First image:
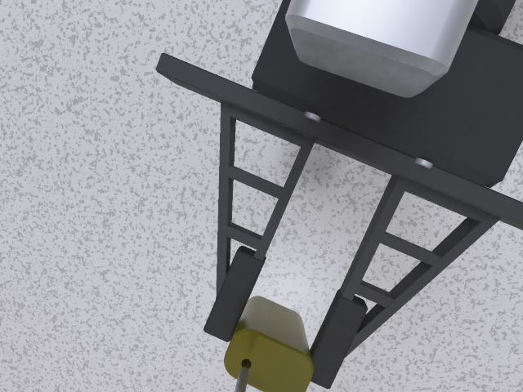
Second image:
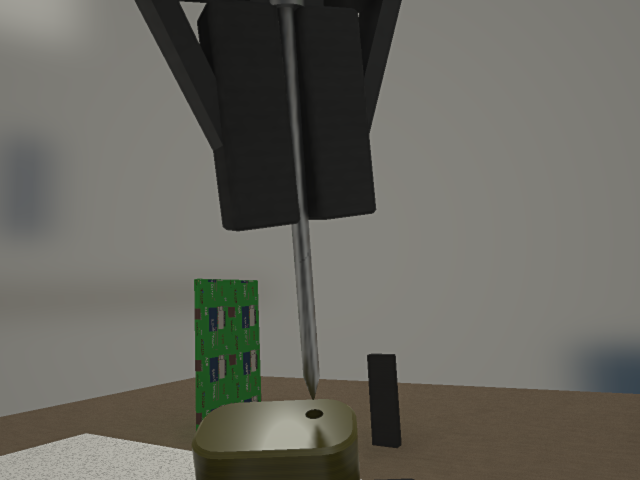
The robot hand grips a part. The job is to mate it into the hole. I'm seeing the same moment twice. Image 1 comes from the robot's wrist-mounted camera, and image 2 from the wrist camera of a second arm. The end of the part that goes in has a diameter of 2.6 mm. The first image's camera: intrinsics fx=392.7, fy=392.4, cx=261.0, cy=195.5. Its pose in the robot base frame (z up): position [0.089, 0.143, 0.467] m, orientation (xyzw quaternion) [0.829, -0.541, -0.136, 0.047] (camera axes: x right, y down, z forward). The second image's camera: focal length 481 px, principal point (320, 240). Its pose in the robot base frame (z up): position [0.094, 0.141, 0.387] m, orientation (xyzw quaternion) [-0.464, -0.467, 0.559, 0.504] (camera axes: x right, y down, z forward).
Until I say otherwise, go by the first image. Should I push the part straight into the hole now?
Yes. It's lined up and straight, so guide it straight in.
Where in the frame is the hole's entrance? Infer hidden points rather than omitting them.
(246, 364)
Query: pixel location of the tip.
(245, 367)
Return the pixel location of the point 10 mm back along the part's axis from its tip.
(242, 381)
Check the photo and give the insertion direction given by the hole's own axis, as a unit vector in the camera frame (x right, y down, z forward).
[0.05, 0.06, 1.00]
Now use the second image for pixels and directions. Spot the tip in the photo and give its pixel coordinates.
(313, 399)
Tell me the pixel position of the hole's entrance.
(314, 414)
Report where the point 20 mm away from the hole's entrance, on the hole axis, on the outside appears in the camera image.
(305, 295)
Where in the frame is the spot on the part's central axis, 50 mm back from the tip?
(288, 75)
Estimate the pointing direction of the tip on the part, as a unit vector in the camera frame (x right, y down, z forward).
[0.07, 0.98, 0.19]
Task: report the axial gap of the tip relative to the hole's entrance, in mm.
2.6 mm
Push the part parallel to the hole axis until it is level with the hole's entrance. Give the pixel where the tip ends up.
(314, 414)
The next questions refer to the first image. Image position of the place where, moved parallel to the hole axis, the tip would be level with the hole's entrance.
(246, 364)
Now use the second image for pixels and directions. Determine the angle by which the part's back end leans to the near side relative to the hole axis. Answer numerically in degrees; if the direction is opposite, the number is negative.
0
